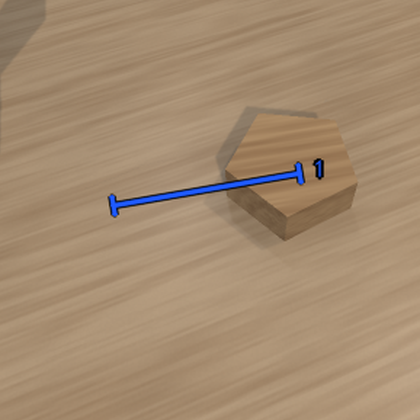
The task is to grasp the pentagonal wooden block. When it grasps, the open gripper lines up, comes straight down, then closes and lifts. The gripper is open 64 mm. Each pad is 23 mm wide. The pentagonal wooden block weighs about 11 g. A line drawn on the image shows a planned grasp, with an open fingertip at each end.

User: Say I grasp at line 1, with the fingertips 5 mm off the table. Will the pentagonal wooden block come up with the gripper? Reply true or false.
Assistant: false
